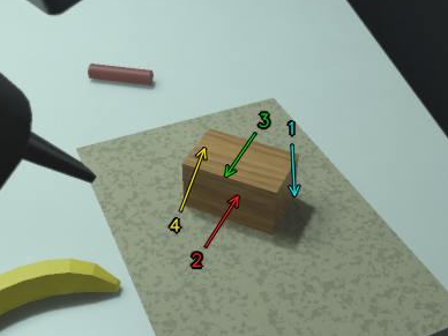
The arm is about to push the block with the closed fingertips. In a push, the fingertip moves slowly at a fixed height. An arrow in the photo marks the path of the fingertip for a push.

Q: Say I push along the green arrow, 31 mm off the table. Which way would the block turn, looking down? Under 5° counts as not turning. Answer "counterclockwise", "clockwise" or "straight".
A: counterclockwise
